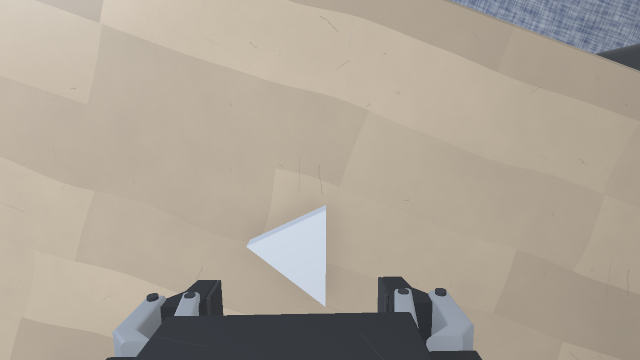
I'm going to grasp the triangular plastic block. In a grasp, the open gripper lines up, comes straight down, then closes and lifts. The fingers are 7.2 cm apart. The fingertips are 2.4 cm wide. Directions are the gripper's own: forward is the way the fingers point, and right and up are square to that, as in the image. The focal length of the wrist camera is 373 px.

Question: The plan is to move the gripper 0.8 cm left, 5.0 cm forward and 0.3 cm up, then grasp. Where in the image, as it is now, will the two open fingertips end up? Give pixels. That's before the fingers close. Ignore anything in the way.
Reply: [230, 257] and [351, 255]

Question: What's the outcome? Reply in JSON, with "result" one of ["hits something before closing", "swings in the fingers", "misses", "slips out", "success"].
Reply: {"result": "success"}
